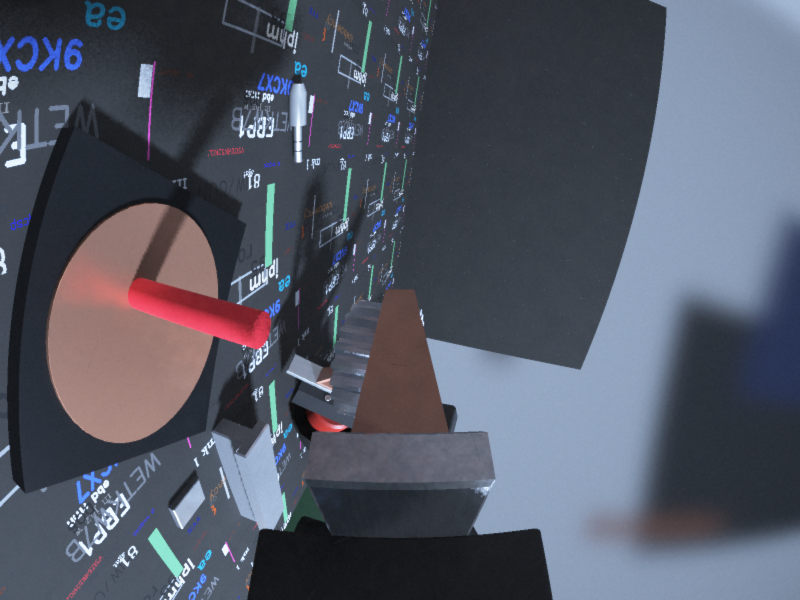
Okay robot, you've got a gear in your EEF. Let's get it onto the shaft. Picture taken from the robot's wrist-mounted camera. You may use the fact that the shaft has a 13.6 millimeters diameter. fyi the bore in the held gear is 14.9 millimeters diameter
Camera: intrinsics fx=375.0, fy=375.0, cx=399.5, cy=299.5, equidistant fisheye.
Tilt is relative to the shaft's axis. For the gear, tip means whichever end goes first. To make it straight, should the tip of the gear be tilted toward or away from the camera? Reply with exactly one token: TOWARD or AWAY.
TOWARD
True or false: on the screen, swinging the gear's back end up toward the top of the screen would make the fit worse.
True
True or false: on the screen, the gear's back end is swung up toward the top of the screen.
True
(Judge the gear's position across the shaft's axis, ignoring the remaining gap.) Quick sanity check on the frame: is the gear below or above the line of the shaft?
Below
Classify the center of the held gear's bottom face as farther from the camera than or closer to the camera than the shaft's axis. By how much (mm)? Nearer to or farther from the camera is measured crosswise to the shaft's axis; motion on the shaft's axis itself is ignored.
1.0 mm closer
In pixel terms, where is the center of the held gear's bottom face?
(352, 357)
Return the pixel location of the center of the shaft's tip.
(261, 330)
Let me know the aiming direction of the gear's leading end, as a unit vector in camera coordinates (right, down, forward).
[-0.97, -0.15, 0.21]
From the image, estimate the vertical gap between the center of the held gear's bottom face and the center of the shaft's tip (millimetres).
34.6
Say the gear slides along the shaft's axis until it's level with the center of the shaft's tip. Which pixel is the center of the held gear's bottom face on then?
(259, 332)
